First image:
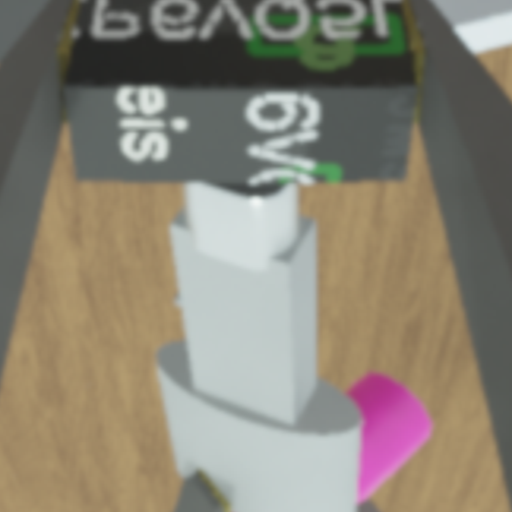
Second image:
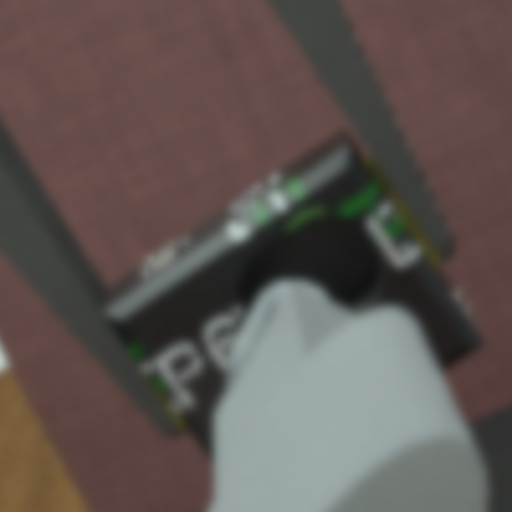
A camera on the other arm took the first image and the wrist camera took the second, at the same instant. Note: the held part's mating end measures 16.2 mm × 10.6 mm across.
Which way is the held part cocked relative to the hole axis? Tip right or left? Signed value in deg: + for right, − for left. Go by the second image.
-2.0

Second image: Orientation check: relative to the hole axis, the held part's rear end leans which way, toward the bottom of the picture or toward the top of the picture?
Up

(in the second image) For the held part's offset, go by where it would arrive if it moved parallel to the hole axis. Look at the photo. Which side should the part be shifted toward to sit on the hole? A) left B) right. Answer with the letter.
B

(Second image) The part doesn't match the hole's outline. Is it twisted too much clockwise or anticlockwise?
anticlockwise

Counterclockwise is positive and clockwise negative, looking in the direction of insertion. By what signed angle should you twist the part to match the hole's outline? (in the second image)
-26.2°

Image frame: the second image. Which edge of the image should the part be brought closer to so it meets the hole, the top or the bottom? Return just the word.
top

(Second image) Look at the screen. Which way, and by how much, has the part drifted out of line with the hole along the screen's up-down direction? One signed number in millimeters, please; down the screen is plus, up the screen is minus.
+5.3 mm

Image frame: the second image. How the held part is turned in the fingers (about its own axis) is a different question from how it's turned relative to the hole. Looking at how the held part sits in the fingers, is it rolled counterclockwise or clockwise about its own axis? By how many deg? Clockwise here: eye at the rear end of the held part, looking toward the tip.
28.9° clockwise
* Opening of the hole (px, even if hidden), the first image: (286, 125)
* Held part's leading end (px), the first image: (238, 166)
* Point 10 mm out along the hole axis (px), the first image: (284, 178)
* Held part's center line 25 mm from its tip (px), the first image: (247, 278)
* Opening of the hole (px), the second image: (311, 281)
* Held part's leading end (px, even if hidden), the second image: (282, 341)
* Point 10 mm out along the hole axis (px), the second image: (313, 301)
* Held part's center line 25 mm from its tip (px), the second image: (290, 394)
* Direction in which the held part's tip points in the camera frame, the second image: [-0.06, -0.16, 0.99]
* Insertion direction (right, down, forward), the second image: [-0.02, -0.20, 0.98]
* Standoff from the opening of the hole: 9.8 mm
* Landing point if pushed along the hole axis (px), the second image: (282, 320)
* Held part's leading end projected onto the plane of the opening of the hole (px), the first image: (238, 114)
